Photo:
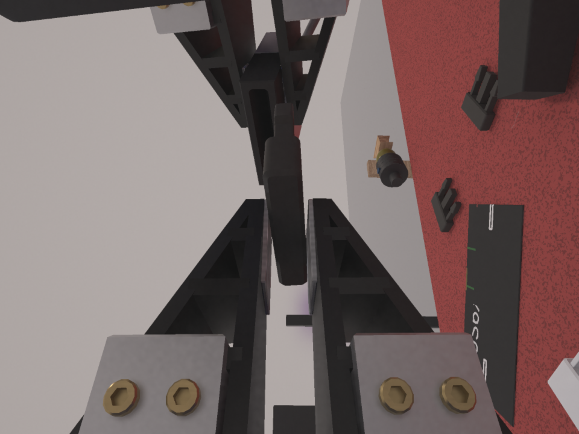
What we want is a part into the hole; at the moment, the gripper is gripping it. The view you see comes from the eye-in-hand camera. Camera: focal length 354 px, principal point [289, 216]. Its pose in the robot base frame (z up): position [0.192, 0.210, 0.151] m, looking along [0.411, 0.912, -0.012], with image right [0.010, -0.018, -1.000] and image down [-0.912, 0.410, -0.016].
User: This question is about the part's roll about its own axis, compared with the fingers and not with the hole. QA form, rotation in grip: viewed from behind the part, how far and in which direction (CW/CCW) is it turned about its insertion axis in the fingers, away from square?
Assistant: 4° CCW
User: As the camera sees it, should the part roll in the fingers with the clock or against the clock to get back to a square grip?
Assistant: with the clock
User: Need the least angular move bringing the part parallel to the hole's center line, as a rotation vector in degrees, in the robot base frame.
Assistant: [-3, 8, -1]
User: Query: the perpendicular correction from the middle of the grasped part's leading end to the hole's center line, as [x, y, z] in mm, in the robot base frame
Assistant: [-0.8, 6.4, 9.9]
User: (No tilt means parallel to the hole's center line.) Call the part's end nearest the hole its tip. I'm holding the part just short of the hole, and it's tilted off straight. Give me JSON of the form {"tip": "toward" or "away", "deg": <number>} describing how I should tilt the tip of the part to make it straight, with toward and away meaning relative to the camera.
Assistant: {"tip": "toward", "deg": 3}
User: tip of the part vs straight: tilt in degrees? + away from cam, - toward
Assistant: +3°
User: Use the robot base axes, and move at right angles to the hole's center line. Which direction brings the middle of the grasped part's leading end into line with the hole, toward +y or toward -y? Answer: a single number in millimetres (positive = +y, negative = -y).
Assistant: 6.4
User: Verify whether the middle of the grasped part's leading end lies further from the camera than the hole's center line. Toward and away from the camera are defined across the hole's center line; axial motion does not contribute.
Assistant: no
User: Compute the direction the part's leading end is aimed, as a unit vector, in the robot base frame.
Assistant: [0.93, 0.36, 0.01]
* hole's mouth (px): [265, 139]
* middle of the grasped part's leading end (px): [288, 152]
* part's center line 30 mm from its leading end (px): [288, 221]
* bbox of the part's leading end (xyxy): [274, 102, 298, 192]
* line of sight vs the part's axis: 34°
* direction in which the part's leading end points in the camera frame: [-0.01, -0.70, 0.71]
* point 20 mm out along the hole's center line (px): [253, 175]
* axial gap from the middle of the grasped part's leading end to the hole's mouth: 14.7 mm
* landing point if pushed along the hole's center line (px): [294, 126]
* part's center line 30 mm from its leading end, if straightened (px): [270, 221]
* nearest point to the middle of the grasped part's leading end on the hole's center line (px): [257, 165]
